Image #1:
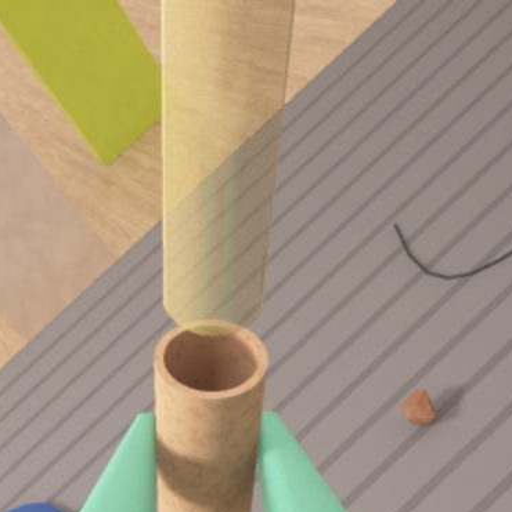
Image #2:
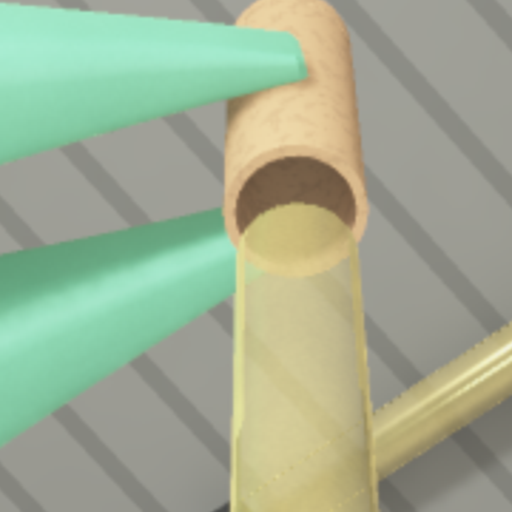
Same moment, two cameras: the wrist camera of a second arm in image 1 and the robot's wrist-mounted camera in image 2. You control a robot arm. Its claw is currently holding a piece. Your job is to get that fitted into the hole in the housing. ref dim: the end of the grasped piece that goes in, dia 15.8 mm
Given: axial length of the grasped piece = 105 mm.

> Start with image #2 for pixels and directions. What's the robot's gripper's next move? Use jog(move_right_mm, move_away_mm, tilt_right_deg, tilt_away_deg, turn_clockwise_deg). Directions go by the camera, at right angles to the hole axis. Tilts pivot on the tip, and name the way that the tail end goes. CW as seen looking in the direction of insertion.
jog(0.0, 0.0, 0, 0, 0)
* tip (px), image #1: (213, 305)
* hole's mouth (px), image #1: (210, 357)
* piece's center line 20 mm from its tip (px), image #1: (218, 199)
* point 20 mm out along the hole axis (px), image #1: (214, 263)
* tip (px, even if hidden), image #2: (297, 255)
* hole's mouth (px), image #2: (295, 212)
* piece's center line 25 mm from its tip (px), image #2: (300, 361)
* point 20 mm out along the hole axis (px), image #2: (298, 288)
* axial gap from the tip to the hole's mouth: 11.6 mm
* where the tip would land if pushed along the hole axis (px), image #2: (295, 212)
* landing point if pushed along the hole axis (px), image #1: (211, 357)
